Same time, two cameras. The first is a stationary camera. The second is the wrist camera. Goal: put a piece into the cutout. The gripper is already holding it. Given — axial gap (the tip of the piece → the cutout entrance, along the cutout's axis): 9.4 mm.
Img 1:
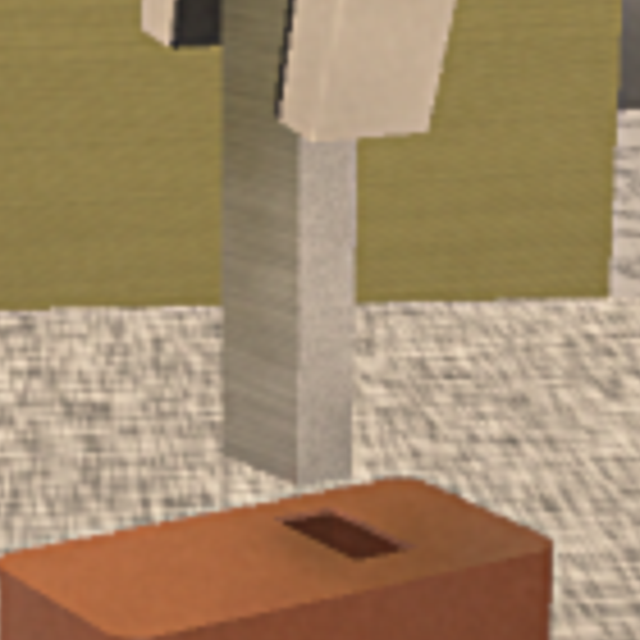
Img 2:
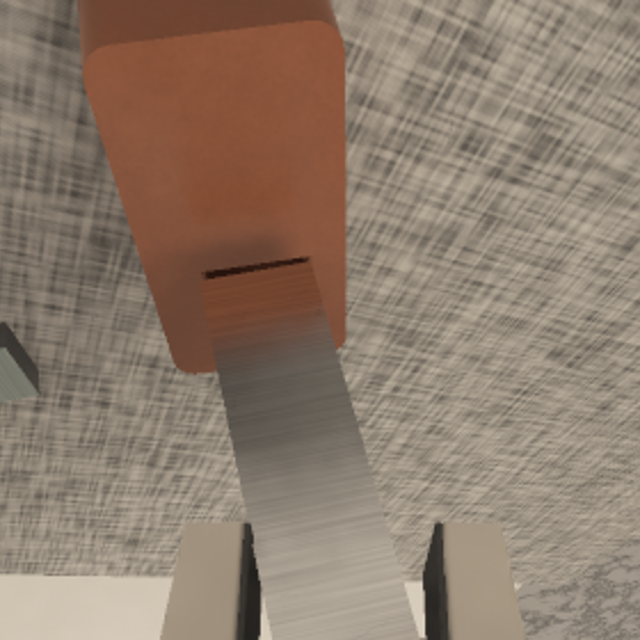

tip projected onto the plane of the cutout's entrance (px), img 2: (248, 243)
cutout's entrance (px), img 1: (343, 532)
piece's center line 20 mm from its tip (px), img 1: (286, 285)
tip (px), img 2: (257, 289)
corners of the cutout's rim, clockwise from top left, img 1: (277, 518), (331, 508), (411, 547), (356, 558)
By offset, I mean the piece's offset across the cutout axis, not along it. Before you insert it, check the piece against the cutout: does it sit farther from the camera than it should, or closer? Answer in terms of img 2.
Closer
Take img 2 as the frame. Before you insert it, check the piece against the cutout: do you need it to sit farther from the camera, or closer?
Farther
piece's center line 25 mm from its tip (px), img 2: (293, 434)
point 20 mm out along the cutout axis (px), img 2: (279, 384)
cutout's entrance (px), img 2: (259, 284)
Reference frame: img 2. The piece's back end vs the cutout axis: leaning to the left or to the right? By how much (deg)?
right, 2 degrees
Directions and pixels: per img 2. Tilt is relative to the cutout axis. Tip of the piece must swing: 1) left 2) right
2
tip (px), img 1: (285, 466)
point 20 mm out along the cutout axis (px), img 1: (345, 360)
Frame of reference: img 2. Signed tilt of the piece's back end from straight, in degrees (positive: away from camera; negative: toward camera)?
+2°
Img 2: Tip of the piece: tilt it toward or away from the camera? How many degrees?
Away, 2°
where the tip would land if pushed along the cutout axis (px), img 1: (284, 547)
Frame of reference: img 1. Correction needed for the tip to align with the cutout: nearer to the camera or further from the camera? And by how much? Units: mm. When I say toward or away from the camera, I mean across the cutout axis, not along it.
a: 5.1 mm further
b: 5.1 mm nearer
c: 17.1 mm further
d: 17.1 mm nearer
a
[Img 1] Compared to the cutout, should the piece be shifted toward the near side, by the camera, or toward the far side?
Toward the far side, 5.1 mm.
